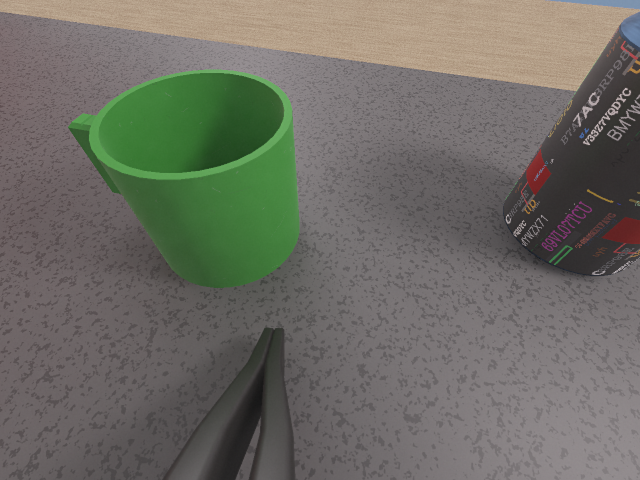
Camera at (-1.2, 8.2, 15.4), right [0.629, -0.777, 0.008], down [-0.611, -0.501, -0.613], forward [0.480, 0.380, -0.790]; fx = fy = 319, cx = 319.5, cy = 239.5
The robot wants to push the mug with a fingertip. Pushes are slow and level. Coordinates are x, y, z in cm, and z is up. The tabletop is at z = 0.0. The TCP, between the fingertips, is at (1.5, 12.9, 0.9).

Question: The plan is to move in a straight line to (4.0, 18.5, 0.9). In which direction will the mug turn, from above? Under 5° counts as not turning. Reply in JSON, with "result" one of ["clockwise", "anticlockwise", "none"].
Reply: {"result": "none"}
